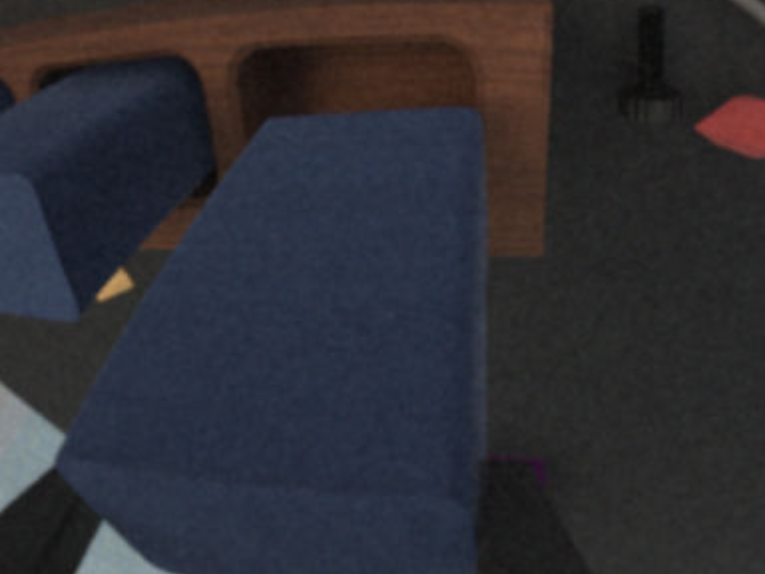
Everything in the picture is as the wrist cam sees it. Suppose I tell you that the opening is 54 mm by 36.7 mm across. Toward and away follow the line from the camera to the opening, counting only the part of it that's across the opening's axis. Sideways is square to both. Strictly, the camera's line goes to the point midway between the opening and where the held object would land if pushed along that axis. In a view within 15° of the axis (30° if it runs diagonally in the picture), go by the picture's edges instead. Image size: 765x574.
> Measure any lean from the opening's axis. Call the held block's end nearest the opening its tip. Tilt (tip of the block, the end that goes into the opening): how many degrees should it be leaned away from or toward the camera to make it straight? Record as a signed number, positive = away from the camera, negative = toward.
4.0°
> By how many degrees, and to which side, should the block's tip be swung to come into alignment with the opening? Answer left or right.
3.4 degrees, right
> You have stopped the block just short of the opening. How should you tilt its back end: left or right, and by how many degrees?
Left, 3.4°
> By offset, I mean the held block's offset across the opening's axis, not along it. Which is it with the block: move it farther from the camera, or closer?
Move it closer to the camera, 2.7 mm.
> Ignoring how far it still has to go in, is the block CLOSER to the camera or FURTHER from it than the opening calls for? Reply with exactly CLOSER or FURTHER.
FURTHER
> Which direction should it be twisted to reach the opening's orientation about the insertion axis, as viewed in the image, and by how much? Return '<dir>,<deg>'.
clockwise,2.3
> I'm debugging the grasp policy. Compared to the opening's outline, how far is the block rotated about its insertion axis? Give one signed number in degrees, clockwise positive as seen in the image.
-2.3°
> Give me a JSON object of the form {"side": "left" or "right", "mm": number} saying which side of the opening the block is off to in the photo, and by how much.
{"side": "right", "mm": 9.2}
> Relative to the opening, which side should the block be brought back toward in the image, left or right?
Left
